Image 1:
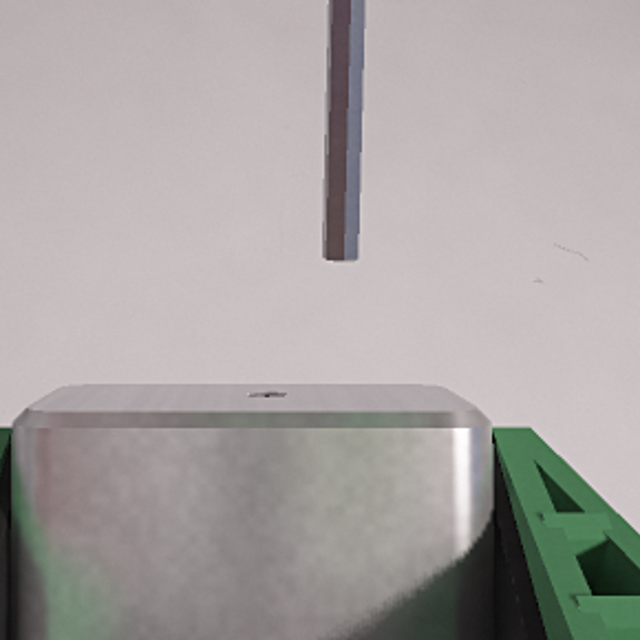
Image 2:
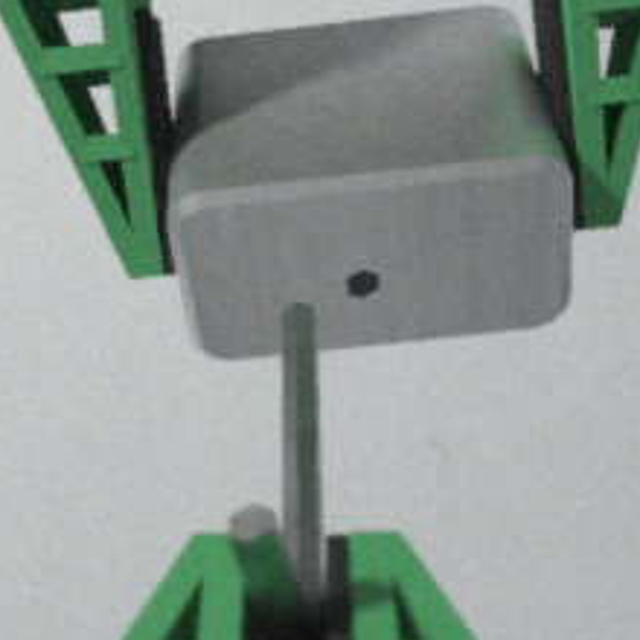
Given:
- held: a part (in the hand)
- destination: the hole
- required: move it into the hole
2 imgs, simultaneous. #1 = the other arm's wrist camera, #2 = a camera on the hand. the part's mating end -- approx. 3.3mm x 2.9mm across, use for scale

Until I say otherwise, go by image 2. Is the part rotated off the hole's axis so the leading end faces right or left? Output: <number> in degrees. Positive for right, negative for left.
1.4
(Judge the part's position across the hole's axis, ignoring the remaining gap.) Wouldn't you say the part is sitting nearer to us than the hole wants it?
Yes
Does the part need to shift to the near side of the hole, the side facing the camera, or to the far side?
far
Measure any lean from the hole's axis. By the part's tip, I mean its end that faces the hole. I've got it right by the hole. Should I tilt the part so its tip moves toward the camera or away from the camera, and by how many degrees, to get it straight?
Tip toward the camera, 5.8°
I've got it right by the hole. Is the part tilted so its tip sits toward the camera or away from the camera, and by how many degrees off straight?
Tip away from the camera, 5.8°
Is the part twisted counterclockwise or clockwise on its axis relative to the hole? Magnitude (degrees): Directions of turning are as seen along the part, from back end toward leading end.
Can't tell exactly from this view: somewhere between 12.0° clockwise and 16.0° counterclockwise. A closer look or another angle would help.
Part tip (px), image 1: [339, 260]
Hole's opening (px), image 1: [266, 394]
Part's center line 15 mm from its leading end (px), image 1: [344, 87]
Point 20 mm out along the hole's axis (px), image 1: [266, 182]
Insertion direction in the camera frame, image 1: [0.00, 1.00, -0.05]
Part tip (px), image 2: [299, 314]
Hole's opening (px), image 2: [363, 285]
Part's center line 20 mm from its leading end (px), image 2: [301, 459]
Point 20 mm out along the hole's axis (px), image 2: [380, 425]
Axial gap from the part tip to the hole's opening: 12.5 mm
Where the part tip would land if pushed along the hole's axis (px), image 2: [294, 231]
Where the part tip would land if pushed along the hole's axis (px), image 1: [340, 404]
